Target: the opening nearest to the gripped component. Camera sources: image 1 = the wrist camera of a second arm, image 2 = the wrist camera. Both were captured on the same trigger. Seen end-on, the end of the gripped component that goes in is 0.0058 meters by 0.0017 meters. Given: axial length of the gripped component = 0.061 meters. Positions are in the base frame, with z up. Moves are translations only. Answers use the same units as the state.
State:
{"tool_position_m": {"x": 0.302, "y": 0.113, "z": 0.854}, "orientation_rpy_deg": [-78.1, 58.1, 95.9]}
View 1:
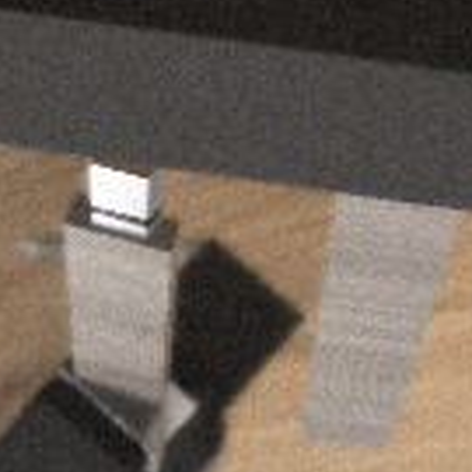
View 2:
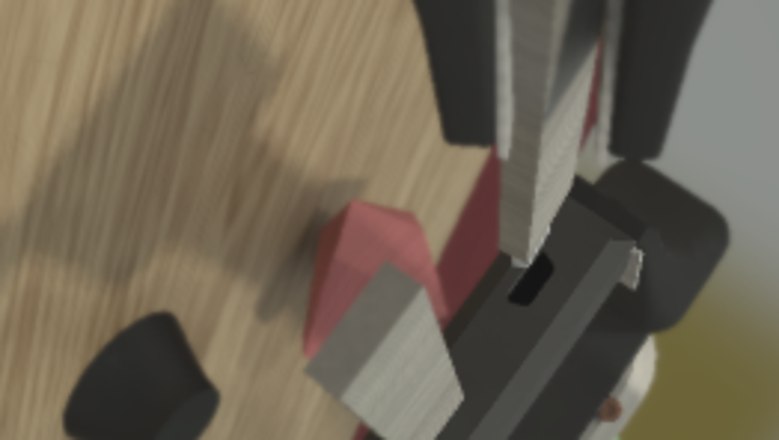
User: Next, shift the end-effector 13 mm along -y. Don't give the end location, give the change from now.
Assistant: {"x": 0.000, "y": -0.013, "z": 0.000}
